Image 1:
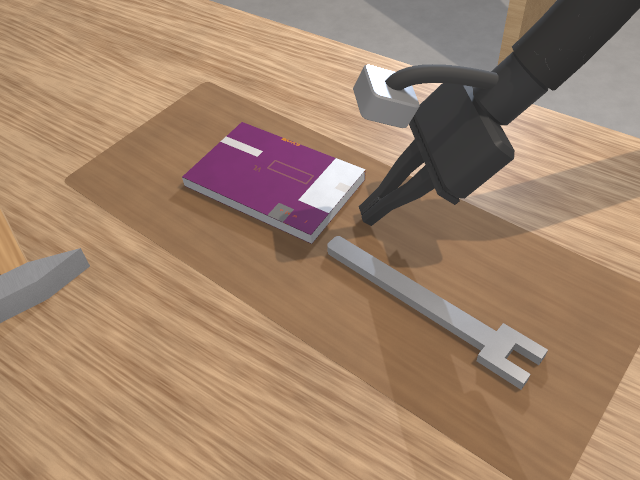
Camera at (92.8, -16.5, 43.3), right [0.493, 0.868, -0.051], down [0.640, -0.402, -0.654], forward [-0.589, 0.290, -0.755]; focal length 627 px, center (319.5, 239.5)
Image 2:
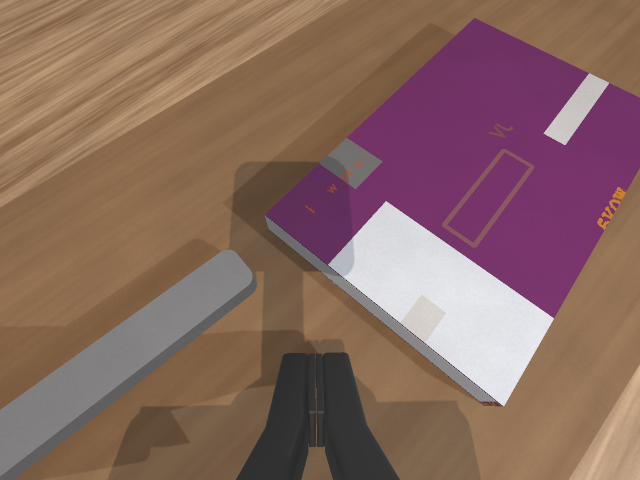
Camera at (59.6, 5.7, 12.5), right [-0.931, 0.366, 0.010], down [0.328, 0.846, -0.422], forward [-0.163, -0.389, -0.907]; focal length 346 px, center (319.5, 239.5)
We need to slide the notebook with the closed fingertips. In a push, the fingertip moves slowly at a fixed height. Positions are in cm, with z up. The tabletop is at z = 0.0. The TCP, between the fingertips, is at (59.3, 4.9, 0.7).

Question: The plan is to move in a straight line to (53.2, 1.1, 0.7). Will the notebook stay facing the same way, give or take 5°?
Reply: Yes
